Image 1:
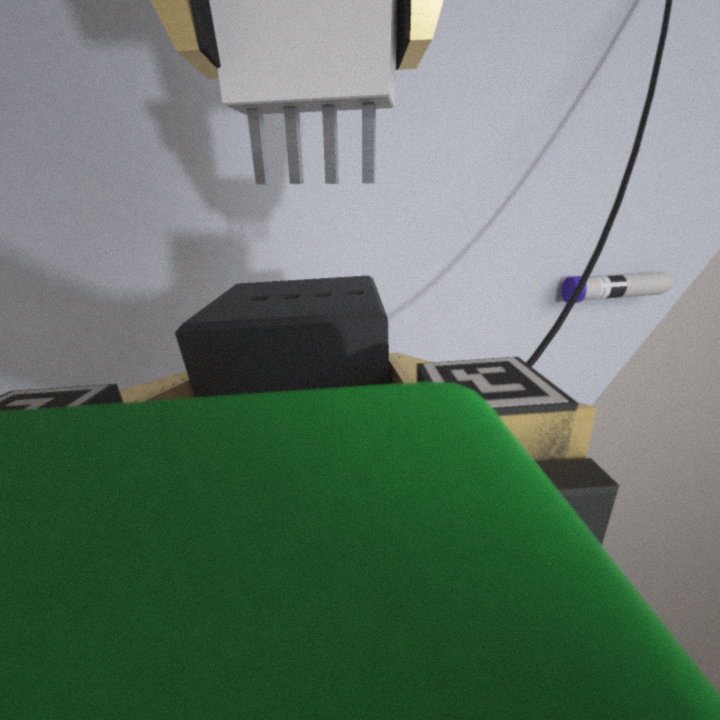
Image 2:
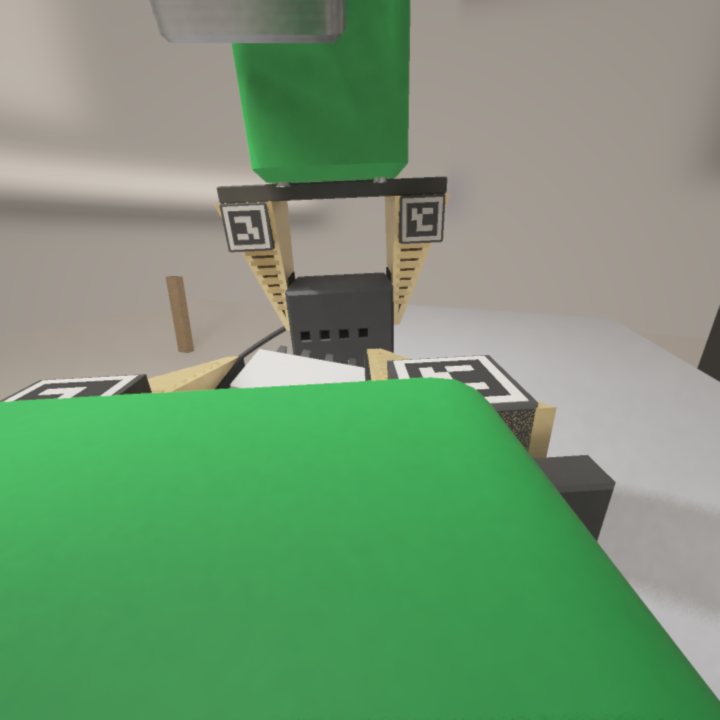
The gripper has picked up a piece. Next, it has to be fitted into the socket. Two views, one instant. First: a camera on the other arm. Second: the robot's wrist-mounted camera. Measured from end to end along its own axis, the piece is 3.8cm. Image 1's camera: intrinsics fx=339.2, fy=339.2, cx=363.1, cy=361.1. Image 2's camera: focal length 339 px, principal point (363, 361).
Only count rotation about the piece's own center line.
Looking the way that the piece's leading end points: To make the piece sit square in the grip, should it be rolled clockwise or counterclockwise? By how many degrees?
Counterclockwise, 13°

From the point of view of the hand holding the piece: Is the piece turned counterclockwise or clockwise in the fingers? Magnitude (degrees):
Clockwise, 13°
